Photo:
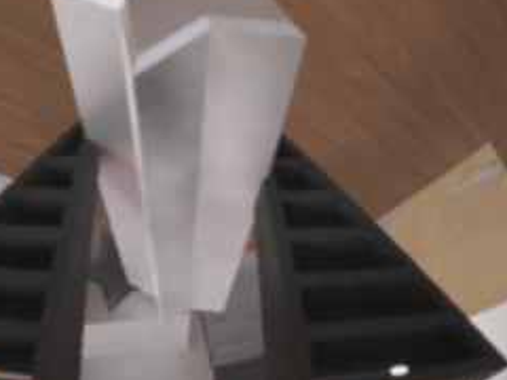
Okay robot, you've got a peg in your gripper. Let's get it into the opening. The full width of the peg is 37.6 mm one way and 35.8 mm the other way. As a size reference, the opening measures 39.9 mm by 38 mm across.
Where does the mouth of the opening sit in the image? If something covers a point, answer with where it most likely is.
(121, 267)
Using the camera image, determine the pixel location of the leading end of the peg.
(180, 283)
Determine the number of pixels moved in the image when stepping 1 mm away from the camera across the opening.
2.2
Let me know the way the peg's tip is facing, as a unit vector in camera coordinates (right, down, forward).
[0.01, 0.57, 0.82]
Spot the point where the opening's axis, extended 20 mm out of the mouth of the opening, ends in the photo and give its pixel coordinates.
(116, 244)
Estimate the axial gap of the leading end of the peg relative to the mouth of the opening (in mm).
3
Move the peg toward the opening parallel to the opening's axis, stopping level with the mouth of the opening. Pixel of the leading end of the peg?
(179, 287)
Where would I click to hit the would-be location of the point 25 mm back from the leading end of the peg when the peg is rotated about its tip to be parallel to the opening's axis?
(180, 254)
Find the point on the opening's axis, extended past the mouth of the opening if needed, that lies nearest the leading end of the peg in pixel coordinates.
(120, 263)
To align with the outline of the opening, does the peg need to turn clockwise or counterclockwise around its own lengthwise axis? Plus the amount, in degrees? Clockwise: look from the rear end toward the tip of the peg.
8° counterclockwise
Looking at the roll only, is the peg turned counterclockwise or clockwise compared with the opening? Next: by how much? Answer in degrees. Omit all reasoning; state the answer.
8° clockwise
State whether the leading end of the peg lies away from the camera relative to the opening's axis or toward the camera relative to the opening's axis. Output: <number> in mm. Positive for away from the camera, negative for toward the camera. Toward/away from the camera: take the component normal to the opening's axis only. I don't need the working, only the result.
-11
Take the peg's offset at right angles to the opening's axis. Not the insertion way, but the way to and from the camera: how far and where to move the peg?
11 mm farther from the camera
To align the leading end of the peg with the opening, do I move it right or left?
left
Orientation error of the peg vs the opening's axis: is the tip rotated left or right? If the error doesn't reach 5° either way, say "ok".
ok
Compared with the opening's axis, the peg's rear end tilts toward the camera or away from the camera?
toward
